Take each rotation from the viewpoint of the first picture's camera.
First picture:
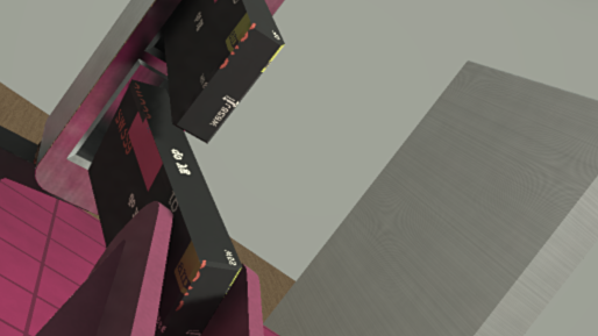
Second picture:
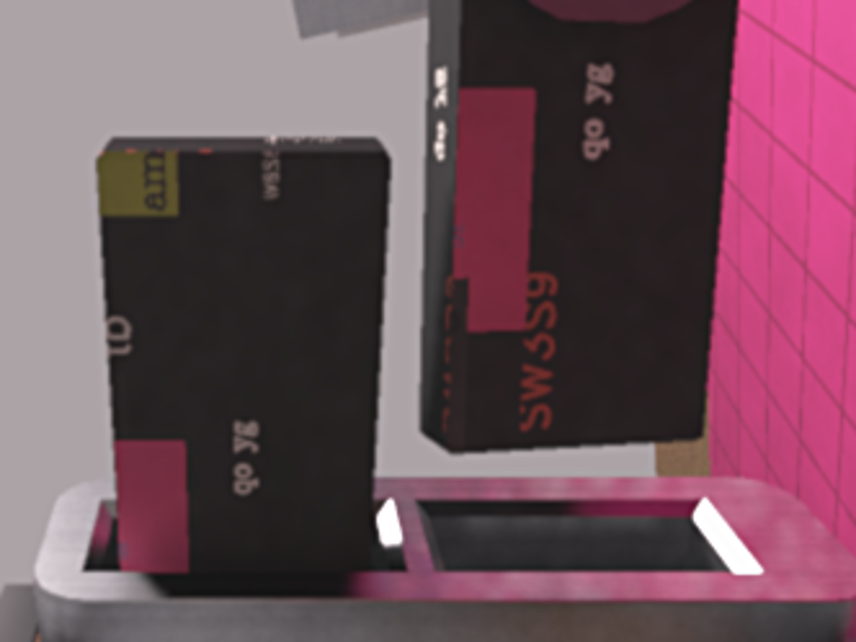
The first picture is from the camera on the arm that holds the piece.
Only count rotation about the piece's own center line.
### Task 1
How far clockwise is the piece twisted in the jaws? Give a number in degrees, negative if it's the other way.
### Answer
-15.5
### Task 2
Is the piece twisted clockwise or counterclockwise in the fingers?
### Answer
counterclockwise
